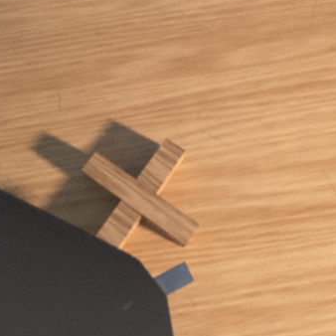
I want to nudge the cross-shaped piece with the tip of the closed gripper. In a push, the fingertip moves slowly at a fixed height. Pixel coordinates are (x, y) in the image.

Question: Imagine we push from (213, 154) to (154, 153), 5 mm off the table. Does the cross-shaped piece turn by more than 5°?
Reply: Yes
